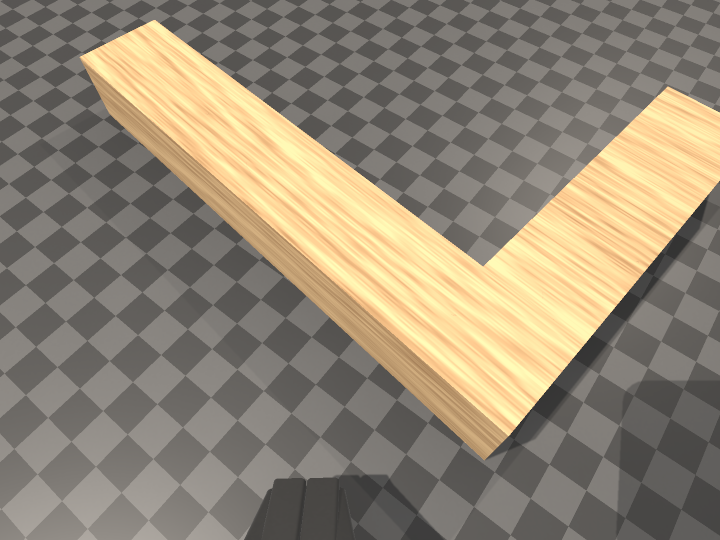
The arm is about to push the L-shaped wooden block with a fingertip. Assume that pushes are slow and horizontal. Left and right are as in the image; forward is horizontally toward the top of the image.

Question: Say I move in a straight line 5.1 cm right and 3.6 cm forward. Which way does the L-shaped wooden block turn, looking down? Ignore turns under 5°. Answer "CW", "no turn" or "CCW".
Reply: CCW

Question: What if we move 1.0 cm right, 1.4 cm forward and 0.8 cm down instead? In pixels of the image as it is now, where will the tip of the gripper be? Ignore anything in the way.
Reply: [359, 436]

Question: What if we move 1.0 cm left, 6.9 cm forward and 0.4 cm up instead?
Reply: [283, 208]
